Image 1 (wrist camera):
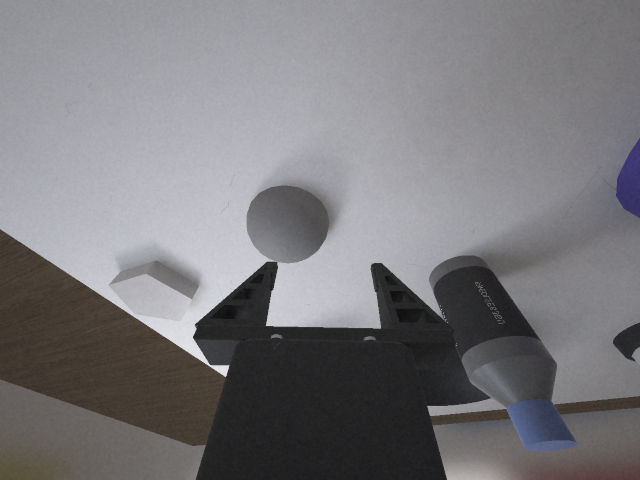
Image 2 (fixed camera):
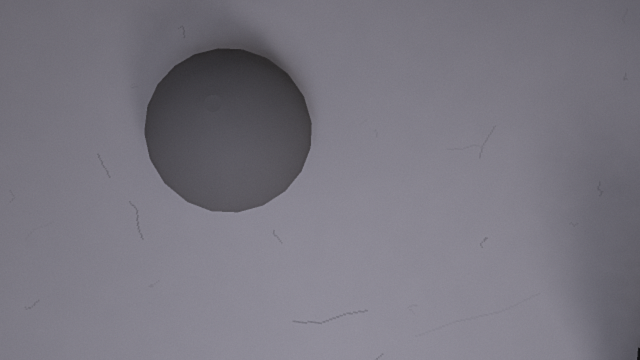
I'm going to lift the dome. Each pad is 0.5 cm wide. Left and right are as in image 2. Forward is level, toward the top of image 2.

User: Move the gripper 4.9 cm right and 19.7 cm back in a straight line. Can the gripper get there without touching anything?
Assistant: Yes.
